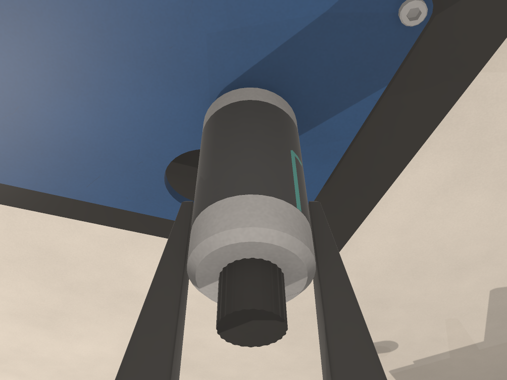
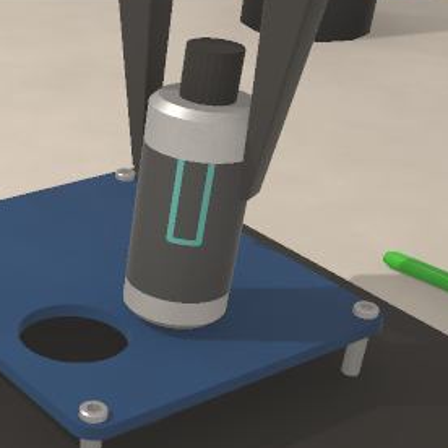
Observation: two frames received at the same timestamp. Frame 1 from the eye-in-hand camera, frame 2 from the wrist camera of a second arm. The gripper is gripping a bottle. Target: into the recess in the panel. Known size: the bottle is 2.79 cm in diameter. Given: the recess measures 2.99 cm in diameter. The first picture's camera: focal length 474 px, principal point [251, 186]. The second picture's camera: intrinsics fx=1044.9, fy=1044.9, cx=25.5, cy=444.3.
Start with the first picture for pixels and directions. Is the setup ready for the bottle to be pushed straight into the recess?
Not yet. Tilt the bottle's rear end 3 degrees away from the camera, pivoting on its leading end. Shift the bottle 13 mm left and 27 mm away from the camera. Then slide it straight in.

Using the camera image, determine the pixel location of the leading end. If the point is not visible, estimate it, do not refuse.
[250, 124]

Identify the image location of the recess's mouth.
[208, 182]

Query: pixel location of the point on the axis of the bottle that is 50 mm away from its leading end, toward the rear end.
[251, 253]

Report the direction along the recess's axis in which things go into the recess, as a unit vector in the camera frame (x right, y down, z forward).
[0.00, -0.71, 0.71]

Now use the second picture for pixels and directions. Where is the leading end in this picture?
[173, 307]

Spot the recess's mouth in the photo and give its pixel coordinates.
[74, 332]

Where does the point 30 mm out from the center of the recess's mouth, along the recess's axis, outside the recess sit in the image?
[81, 227]

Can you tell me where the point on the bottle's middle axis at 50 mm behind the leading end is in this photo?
[203, 125]

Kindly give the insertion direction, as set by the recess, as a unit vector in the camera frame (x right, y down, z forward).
[-0.03, 0.80, 0.60]

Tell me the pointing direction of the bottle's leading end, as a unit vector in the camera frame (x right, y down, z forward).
[-0.06, 0.82, 0.57]

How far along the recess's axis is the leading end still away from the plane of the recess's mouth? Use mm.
2 mm

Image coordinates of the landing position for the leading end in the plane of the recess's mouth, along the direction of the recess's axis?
[172, 312]

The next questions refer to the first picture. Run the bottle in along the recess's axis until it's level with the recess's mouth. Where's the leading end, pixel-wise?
[250, 121]

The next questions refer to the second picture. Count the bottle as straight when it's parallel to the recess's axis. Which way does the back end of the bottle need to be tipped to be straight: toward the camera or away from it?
The back end needs to be tipped toward the camera.

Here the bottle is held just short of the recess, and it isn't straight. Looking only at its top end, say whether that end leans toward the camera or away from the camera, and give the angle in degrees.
Away from the camera, 2°
